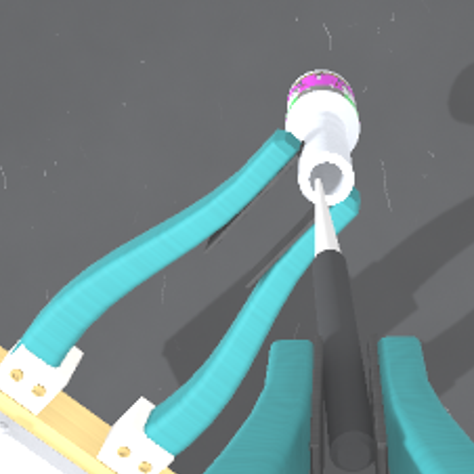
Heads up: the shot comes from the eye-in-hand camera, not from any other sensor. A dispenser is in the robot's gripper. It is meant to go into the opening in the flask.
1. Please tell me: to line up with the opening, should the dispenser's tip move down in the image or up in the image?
Down
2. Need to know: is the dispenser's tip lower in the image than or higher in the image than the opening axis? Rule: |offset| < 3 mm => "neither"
Higher
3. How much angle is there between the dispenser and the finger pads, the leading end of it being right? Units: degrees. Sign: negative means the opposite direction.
-3
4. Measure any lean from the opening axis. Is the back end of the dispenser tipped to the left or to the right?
right
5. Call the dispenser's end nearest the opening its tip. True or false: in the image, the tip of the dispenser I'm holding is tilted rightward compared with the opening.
False
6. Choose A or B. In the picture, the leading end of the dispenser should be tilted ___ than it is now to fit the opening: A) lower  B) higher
A
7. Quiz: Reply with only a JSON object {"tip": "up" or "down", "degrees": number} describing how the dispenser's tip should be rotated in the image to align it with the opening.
{"tip": "down", "degrees": 3}
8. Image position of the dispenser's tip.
[318, 180]
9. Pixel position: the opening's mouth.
[326, 179]
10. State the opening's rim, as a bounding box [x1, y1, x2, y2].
[308, 161, 344, 196]
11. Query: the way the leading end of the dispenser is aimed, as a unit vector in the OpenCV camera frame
[-0.09, -0.42, 0.90]
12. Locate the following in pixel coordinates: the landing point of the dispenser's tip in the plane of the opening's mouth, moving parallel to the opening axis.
[317, 156]
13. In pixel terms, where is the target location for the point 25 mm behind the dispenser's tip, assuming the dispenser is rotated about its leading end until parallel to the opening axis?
[319, 210]
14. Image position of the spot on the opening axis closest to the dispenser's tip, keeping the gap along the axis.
[328, 204]
